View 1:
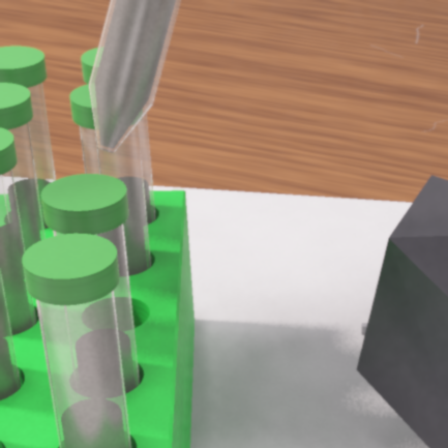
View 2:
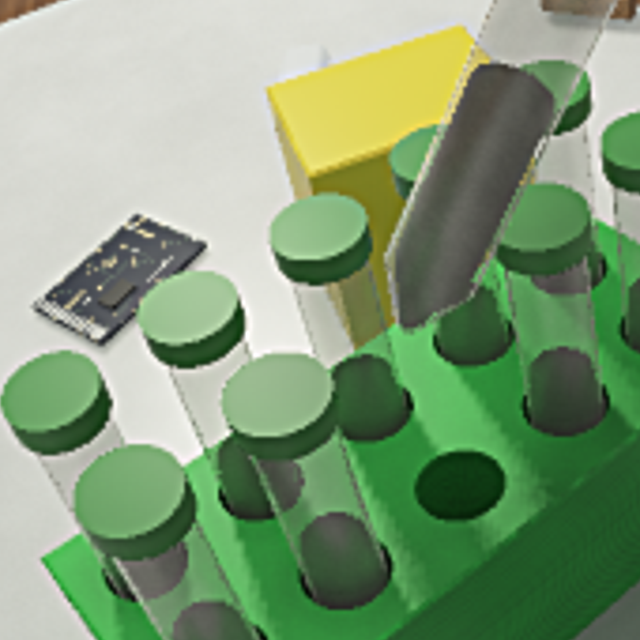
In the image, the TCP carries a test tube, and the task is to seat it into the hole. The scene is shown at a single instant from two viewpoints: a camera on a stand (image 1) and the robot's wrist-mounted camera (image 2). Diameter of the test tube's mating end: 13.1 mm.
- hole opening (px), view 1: (115, 314)
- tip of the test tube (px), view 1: (106, 150)
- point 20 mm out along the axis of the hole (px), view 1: (107, 238)
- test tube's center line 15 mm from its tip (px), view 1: (124, 79)
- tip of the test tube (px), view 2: (406, 325)
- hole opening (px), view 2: (460, 484)
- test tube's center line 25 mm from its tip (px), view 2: (463, 200)
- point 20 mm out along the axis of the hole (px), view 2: (440, 408)
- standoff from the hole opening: 42.6 mm
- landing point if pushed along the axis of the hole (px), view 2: (453, 504)
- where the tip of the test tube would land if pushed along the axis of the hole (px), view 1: (124, 322)

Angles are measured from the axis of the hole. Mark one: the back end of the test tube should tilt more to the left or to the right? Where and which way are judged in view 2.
left

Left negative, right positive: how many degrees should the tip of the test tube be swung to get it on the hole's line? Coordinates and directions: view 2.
26°

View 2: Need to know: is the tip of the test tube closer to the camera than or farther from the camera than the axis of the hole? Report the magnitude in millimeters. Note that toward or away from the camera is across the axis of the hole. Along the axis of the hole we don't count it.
3.6 mm closer

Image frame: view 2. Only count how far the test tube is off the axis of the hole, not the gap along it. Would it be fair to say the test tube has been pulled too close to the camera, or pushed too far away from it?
pulled

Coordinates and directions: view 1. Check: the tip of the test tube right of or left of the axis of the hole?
right

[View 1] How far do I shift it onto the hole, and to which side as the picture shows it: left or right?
1.8 mm to the left
